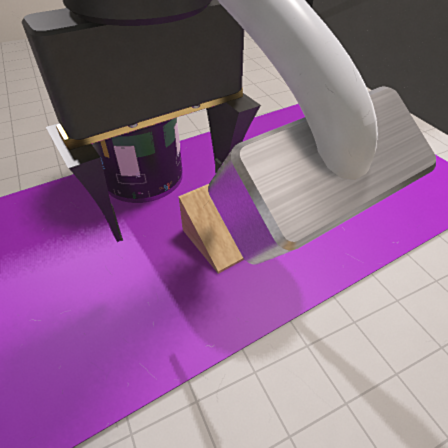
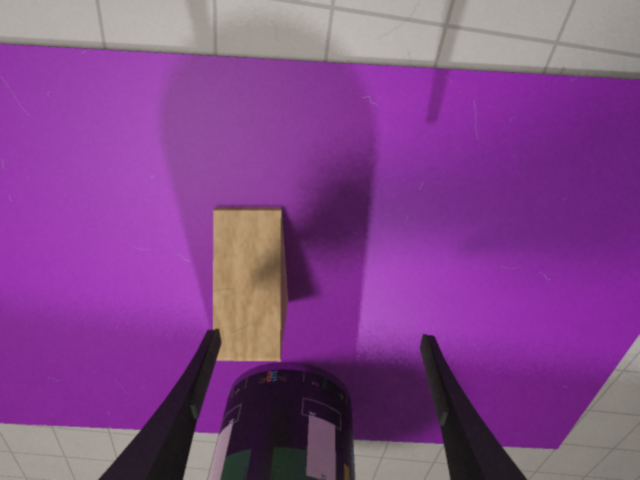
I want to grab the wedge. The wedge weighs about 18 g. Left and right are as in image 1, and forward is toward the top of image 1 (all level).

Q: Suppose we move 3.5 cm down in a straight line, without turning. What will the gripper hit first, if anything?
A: The wedge
